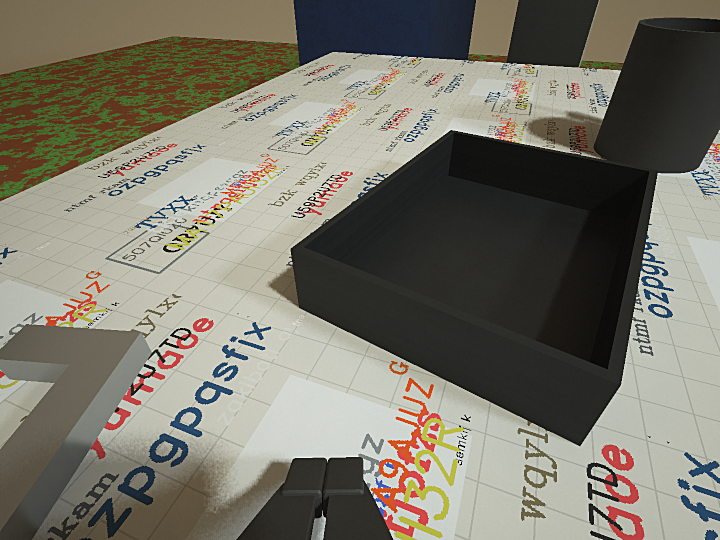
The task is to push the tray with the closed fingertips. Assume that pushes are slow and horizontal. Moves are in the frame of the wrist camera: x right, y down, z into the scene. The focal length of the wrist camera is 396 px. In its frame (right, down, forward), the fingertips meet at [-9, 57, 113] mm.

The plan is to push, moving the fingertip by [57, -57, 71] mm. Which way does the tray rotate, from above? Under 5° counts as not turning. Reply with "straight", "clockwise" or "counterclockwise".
straight

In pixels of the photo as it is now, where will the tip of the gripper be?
[464, 268]

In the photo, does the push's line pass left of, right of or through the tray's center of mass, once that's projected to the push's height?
Through it
